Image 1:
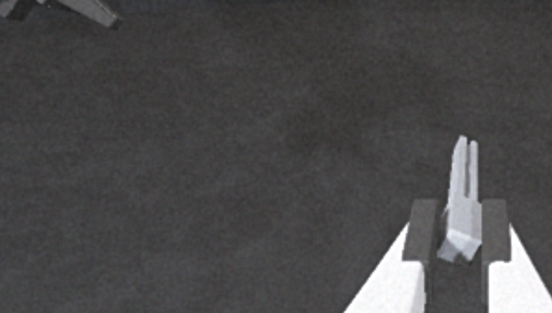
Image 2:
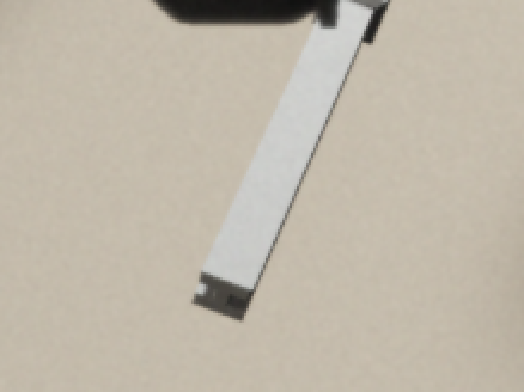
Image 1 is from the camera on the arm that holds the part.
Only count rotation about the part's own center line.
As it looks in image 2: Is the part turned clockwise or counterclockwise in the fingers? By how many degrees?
counterclockwise, 25°

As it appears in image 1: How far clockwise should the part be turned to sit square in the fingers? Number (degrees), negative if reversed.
-25

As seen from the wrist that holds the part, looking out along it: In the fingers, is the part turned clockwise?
yes

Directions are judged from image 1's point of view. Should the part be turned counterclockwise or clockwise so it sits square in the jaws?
counterclockwise
